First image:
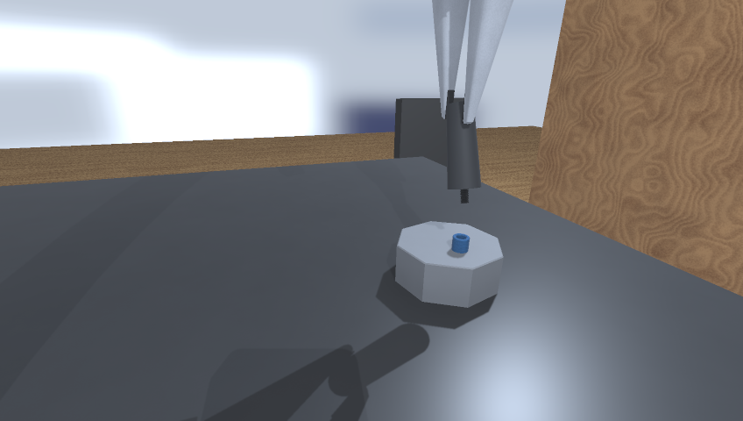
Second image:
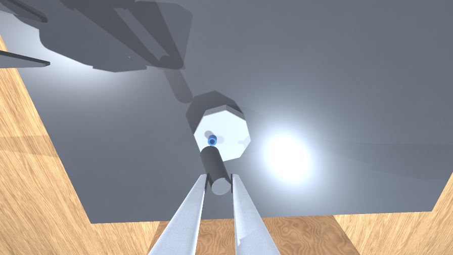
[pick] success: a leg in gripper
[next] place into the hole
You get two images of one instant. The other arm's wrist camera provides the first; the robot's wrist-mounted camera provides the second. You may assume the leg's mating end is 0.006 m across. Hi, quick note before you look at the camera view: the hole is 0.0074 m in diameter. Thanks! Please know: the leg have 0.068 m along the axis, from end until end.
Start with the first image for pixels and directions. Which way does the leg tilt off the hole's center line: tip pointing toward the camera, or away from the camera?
toward
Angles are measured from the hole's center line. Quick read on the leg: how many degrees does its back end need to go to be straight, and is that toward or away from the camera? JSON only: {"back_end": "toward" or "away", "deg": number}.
{"back_end": "toward", "deg": 12.9}
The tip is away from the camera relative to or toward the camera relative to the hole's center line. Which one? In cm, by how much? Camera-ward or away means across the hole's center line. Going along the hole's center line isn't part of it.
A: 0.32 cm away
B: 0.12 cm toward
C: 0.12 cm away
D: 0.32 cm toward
D
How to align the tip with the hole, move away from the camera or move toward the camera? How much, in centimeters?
0.32 cm away
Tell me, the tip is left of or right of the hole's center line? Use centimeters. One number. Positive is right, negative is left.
-0.02
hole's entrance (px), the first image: [461, 236]
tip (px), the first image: [464, 203]
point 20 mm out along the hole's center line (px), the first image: [464, 211]
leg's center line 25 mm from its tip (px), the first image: [463, 167]
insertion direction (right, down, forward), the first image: [-0.01, 0.93, 0.36]
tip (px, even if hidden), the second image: [208, 150]
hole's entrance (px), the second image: [212, 141]
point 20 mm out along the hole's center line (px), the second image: [210, 148]
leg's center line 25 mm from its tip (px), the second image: [212, 161]
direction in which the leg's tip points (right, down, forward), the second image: [-0.27, -0.34, 0.90]
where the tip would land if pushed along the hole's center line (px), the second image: [210, 140]
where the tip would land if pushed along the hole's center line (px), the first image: [460, 238]
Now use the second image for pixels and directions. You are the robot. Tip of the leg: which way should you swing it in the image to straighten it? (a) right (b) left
a
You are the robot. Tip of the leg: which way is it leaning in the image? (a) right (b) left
b
